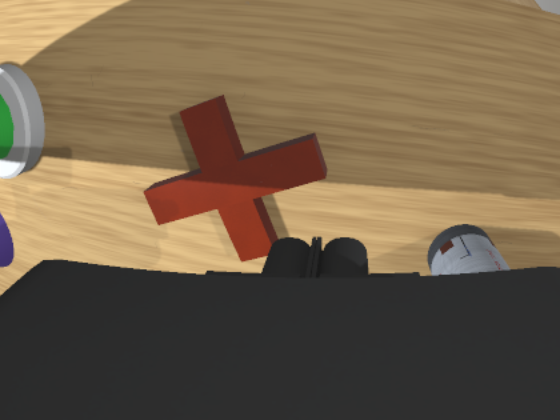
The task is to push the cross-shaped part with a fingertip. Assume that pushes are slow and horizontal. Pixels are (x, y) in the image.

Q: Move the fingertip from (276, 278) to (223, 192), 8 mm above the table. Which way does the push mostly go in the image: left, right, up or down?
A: up

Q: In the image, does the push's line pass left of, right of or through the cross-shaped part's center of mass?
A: Left of it

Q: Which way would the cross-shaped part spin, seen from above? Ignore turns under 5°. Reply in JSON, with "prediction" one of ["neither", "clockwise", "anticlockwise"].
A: {"prediction": "clockwise"}
